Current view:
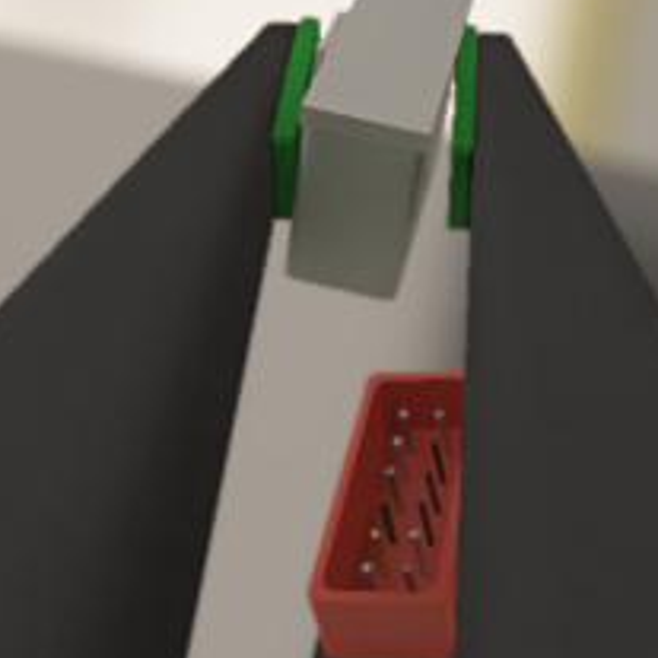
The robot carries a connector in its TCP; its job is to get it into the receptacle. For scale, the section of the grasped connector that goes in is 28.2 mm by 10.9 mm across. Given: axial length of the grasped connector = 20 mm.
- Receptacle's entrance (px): (402, 475)
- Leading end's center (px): (368, 207)
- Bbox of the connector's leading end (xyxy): [280, 125, 441, 305]
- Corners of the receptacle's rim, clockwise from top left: (376, 379), (474, 378), (434, 592), (318, 590)
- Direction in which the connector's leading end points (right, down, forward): [-0.16, 0.88, 0.45]
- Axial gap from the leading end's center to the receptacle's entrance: 29.2 mm
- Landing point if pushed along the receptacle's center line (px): (419, 417)

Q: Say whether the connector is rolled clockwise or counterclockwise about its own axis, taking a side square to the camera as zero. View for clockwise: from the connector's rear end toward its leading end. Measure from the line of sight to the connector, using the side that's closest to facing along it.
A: Clockwise

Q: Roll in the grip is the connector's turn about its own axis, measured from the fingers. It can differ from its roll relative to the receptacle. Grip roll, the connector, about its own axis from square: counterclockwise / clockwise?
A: Clockwise

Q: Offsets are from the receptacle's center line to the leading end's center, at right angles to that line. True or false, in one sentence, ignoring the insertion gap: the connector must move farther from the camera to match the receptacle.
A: False, it must not move farther from the camera.

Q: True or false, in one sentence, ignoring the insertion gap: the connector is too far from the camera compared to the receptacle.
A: True, it is too far from the camera.

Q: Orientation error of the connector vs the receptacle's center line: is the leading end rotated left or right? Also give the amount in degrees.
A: Left, 19°

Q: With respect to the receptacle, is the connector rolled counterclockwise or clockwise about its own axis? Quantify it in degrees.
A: 0°

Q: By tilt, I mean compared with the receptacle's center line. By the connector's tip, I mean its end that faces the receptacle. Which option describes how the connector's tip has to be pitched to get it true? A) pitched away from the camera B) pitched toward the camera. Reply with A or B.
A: B

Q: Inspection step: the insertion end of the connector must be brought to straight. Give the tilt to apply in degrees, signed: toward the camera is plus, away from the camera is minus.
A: 4°
